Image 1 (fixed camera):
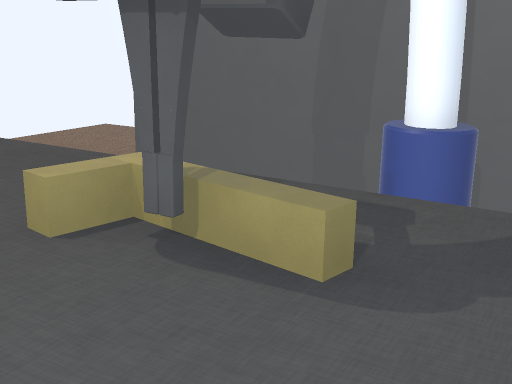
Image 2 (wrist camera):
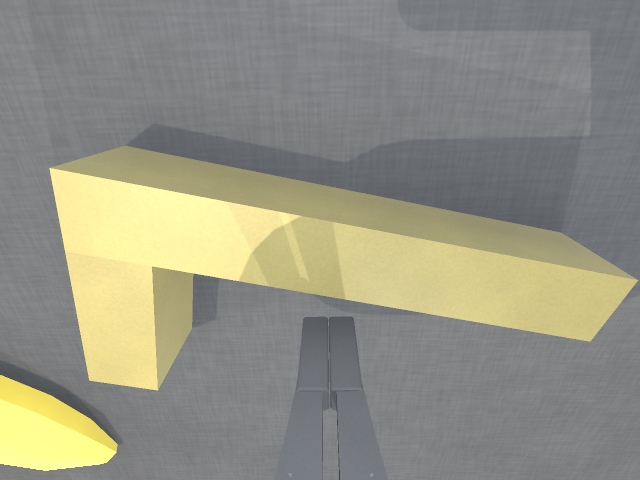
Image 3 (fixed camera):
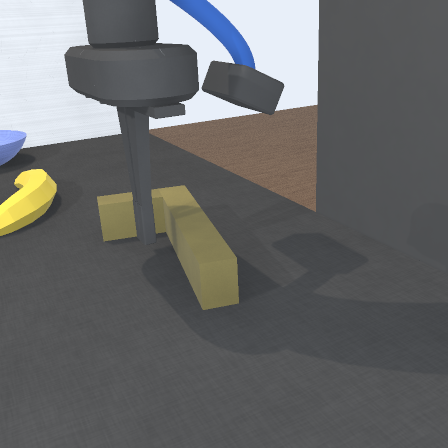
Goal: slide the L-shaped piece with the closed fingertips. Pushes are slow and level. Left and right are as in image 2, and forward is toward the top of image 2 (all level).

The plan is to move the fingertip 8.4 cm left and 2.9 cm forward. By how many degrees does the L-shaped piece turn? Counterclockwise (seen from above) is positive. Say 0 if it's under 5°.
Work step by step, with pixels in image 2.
The push goes from (328, 325) to (65, 252).
In image 2, it goes mostly left.
The center of mass is at (294, 256). Projected to the push's height, it's at (293, 260).
The push's line passes below the center of mass.
Pushing left, below the center of mass, turns it clockwise.
Answer: -10

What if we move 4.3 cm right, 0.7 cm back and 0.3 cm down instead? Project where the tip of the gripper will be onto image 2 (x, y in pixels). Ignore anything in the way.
(443, 335)

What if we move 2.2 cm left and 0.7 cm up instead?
(264, 338)

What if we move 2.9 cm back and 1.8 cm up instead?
(328, 426)
